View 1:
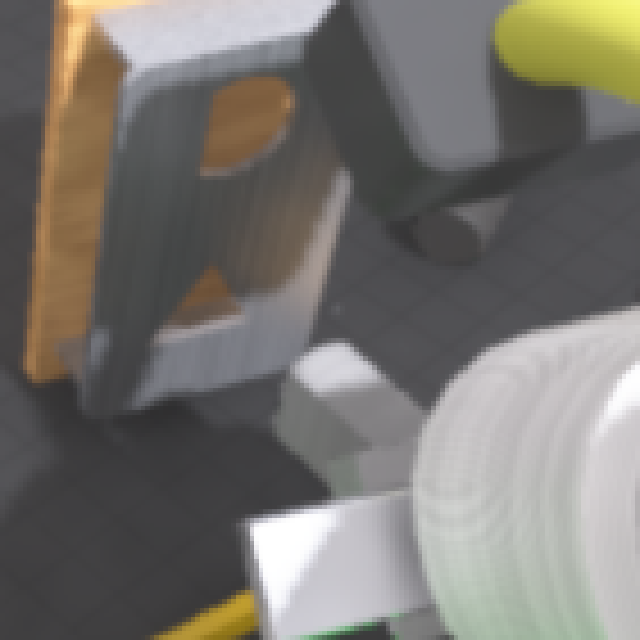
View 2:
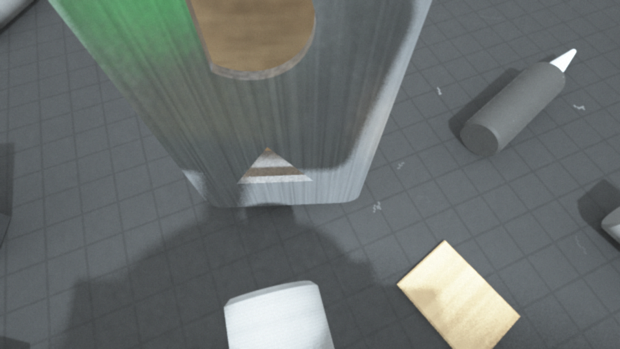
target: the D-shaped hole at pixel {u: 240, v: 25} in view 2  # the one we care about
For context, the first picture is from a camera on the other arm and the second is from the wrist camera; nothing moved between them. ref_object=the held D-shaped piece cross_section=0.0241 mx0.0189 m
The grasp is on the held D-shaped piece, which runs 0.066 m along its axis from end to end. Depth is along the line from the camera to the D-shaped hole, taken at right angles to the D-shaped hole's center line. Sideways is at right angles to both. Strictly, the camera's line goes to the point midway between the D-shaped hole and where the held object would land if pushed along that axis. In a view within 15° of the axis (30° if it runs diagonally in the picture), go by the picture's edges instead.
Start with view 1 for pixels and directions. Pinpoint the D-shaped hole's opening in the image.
(239, 127)
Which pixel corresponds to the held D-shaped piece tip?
(302, 384)
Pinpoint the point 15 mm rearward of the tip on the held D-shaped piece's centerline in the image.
(354, 432)
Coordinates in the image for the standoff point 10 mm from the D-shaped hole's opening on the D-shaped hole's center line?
(264, 156)
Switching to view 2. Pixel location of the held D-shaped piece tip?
(264, 295)
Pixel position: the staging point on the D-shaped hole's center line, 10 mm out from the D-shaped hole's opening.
(236, 69)
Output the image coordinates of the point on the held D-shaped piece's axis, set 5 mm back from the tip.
(269, 318)
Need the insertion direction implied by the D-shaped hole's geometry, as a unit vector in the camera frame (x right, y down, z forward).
[-0.05, -0.89, 0.45]
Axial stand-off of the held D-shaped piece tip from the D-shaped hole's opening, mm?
38.8 mm
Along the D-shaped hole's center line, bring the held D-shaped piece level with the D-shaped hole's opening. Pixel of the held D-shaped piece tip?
(267, 147)
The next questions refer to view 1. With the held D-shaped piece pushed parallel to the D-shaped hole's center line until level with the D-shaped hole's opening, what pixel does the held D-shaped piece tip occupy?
(212, 264)
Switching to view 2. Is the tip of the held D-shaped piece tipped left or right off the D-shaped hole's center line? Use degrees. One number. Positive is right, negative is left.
-12
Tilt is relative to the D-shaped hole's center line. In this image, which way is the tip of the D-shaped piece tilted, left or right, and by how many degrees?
Left, 12 degrees
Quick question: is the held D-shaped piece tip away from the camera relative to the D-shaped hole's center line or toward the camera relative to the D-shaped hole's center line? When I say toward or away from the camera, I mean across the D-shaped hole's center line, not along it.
away
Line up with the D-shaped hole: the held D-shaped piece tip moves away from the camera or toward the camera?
toward
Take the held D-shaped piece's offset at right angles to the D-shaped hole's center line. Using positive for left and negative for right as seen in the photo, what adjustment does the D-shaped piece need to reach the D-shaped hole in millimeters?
+6.7 mm
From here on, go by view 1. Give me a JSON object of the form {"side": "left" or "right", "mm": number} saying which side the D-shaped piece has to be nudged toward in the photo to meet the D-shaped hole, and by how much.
{"side": "right", "mm": 22.2}
